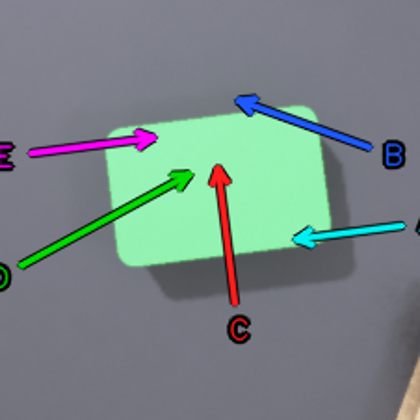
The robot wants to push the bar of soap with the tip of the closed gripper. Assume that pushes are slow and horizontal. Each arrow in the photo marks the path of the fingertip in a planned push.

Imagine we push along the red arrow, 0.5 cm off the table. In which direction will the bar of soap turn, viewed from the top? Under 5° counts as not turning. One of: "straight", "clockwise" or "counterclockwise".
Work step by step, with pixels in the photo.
The push goes from (234, 303) to (218, 168).
In the photo, it goes mostly up.
The center of mass is at (219, 184).
The push's line passes through the center of mass.
Pushing up, through the center of mass, slides it with almost no turn.
Answer: straight
